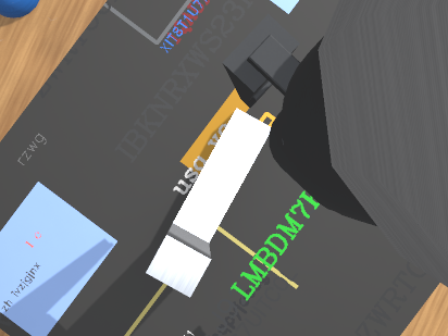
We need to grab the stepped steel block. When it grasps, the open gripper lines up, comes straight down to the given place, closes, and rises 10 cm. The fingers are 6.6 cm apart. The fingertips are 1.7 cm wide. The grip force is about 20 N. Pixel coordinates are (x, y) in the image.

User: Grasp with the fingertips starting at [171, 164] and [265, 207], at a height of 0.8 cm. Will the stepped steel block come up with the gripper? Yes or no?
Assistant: Yes
